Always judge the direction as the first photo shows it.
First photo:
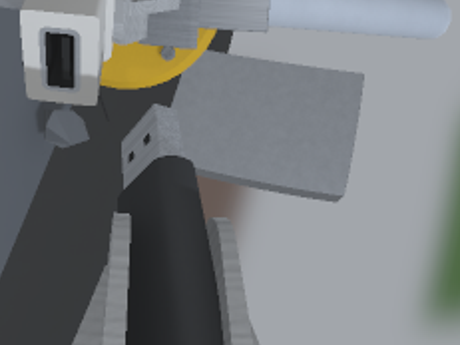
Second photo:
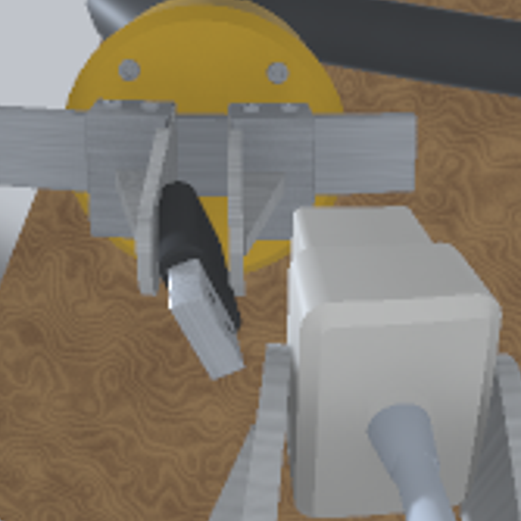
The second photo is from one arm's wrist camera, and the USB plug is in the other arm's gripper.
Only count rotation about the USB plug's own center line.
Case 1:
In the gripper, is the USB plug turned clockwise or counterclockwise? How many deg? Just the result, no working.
clockwise, 24°

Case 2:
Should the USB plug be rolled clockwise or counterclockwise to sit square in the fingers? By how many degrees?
counterclockwise, 24°

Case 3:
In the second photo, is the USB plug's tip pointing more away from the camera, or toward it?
toward
